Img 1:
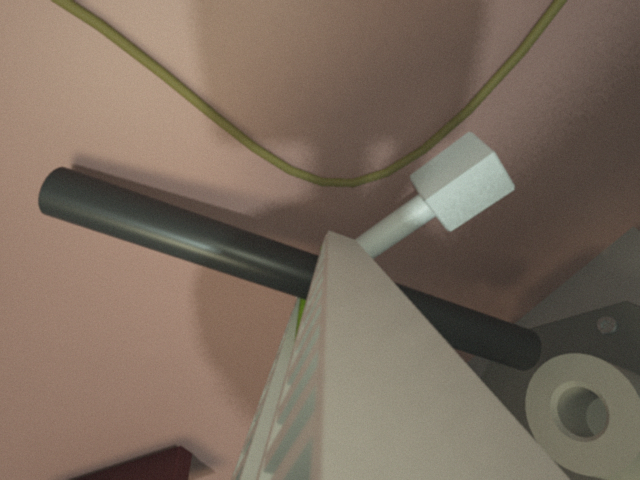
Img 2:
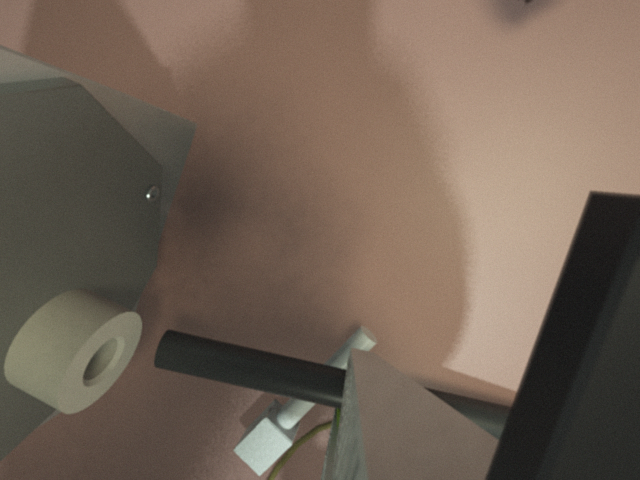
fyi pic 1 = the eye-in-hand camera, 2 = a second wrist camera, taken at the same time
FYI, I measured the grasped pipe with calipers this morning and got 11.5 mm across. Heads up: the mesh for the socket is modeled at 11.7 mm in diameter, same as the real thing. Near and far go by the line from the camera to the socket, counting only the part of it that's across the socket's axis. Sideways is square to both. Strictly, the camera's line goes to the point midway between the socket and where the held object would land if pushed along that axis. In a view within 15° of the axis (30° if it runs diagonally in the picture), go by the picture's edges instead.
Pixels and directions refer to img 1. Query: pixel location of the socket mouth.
(577, 410)

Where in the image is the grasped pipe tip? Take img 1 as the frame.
(524, 349)

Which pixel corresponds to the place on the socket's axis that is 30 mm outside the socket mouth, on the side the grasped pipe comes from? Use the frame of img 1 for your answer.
(496, 384)

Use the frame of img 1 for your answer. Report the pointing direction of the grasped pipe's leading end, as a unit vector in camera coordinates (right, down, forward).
[0.93, 0.33, 0.16]

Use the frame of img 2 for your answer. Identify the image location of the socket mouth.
(104, 360)

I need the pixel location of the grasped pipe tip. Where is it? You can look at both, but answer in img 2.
(163, 348)

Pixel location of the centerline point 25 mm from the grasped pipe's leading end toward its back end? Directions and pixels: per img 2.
(243, 366)

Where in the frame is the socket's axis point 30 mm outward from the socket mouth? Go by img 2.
(203, 412)

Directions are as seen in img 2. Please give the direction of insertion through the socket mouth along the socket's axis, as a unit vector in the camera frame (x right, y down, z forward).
[-0.91, -0.40, 0.12]

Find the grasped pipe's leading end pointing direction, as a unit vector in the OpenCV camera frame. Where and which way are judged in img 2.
[-0.97, -0.23, -0.02]

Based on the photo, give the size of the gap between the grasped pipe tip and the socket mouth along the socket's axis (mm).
7.0

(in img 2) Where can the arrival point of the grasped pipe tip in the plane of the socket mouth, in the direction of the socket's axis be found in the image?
(143, 338)

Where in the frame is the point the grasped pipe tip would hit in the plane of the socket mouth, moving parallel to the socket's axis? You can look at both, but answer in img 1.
(540, 355)

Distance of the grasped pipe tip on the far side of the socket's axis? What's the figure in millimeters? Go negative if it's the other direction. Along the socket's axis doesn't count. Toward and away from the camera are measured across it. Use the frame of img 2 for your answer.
13.1

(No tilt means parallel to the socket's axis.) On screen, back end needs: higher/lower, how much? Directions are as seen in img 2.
Lower, 13°

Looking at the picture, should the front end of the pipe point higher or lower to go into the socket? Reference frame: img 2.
higher

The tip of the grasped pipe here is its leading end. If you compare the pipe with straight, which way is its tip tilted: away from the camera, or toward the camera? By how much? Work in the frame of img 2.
Toward the camera, 2 degrees

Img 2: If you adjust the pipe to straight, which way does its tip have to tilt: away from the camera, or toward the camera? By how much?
Away from the camera, 2 degrees

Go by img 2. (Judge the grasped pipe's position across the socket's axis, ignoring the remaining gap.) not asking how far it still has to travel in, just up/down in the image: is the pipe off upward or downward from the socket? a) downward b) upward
b

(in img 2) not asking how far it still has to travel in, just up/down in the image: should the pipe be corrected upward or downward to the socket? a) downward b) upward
a

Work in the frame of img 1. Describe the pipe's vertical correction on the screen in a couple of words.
Move it down

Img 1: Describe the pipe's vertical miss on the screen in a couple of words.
Too far up

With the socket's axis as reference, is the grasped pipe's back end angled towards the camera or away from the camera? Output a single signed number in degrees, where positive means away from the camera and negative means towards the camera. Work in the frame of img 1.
13
